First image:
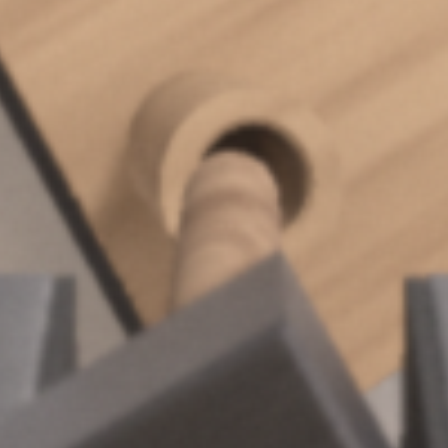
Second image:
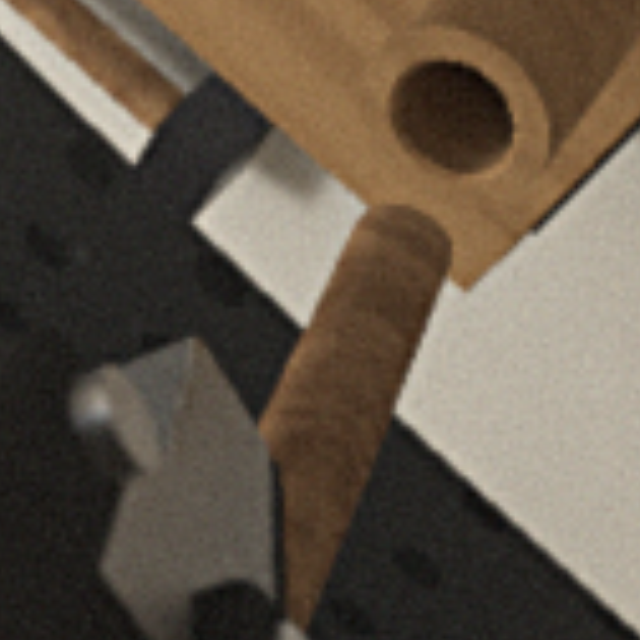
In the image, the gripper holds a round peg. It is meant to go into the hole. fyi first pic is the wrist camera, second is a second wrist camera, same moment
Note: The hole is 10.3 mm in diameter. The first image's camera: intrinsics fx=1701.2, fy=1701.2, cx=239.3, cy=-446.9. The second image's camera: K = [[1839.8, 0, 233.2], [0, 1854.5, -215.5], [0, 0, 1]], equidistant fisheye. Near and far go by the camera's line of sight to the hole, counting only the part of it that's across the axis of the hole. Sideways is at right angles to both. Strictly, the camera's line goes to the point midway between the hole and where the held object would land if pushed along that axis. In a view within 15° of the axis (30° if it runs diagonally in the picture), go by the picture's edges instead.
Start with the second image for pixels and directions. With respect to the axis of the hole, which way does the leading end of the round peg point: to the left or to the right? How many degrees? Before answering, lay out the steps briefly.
Leading end at (403, 242)
20 mm back along its center line: (327, 418)
If it were straight, that would be at (279, 389)
The difference has a component of 55.5 px to the right
At about 14.69 px/mm, that's 55.5 / 14.69 = 3.8 mm
Its rear end leans asin(3.8 / 20) = 11° that way, so its leading end points to the left
Final answer: 11 degrees left

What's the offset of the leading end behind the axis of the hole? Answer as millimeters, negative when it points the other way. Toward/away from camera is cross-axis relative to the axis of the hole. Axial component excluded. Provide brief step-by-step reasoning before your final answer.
Leading end at (403, 242), hole at (452, 120)
Gap along the axis ≈ 12.8 mm
Pushed straight in, it lands at (469, 162)
Its miss has a component of 21.2 px away from the viewer
Scale that way ≈ 9.85 px/mm
Offset = 21.2 / 9.85 = 2.2 mm
Final answer: 2.2

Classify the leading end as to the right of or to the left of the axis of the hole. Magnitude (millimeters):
3.2 mm right
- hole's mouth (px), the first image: (252, 184)
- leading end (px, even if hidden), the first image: (230, 201)
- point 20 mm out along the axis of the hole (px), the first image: (291, 212)
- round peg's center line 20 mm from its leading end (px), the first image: (228, 272)
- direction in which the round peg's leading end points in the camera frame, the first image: [0.00, 0.12, 0.99]
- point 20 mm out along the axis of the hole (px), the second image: (342, 246)
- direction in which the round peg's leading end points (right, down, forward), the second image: [0.33, -0.40, 0.86]
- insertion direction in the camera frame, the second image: [0.49, -0.31, 0.82]
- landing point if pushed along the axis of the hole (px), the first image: (210, 184)
